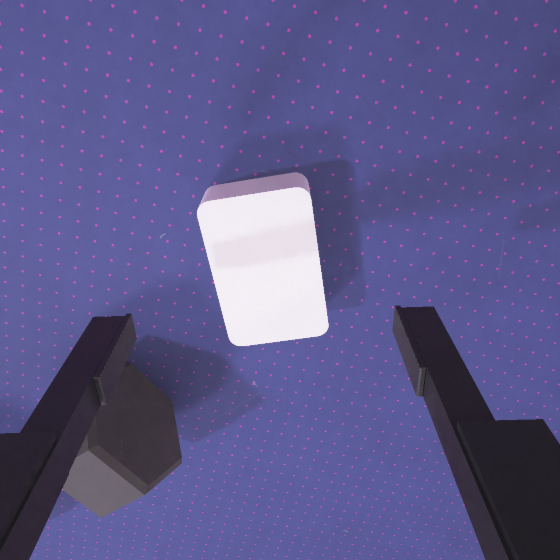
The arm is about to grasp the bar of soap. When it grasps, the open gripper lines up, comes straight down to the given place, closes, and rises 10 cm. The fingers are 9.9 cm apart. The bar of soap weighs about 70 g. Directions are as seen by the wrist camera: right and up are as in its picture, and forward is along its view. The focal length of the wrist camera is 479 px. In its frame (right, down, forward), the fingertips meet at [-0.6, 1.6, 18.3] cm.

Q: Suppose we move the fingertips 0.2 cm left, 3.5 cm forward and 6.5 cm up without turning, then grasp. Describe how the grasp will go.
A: A finger catches its edge, and pushes it aside.
